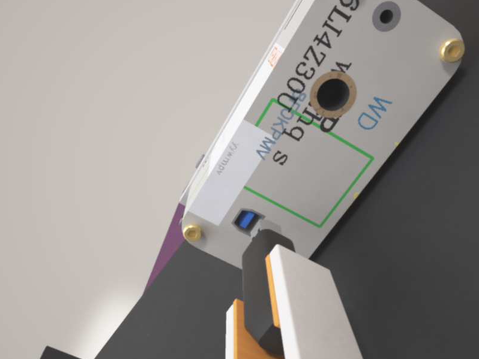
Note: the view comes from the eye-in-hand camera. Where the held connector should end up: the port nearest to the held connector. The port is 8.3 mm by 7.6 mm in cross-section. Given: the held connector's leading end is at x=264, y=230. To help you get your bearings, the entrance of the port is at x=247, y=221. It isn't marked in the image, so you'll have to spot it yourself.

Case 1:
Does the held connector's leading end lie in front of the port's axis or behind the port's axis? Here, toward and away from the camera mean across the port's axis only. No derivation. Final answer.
In front
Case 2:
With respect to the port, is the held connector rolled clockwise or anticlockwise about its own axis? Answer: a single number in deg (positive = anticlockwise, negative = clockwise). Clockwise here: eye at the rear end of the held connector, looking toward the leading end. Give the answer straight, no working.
0
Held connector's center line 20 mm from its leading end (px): x=269, y=267
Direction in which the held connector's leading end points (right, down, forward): [0.00, -0.40, 0.92]
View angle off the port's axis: 30°
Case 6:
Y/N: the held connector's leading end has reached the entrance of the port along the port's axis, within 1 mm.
No
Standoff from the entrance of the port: 0.86 cm
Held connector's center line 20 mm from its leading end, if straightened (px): x=269, y=267
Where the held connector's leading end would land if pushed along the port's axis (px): x=262, y=217
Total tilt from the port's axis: 0°
